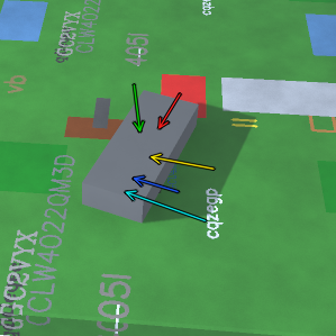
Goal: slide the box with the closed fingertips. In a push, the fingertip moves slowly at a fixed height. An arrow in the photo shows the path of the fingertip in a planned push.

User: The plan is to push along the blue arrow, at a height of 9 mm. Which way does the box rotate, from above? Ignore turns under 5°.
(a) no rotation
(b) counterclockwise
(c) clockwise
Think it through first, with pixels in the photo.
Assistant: The push goes from (178, 191) to (134, 178).
In the photo, it goes mostly left.
The center of mass is at (142, 152).
The push's line passes below the center of mass.
Pushing left, below the center of mass, turns it clockwise.
Answer: c
